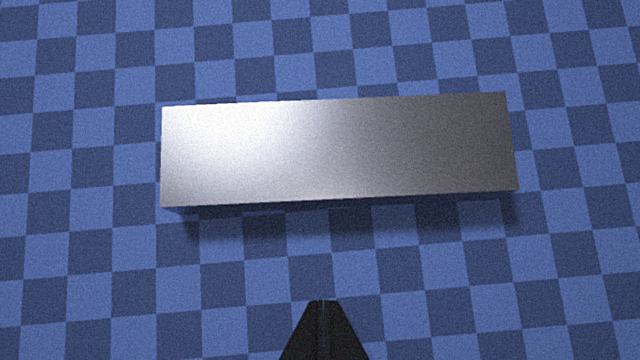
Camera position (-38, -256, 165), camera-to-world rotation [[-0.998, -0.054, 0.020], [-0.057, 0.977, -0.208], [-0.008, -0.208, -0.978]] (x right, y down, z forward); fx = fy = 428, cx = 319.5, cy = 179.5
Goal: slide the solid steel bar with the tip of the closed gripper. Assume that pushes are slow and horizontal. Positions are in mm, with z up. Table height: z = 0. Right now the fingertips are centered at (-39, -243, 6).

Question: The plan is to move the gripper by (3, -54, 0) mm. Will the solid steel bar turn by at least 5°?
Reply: Yes.
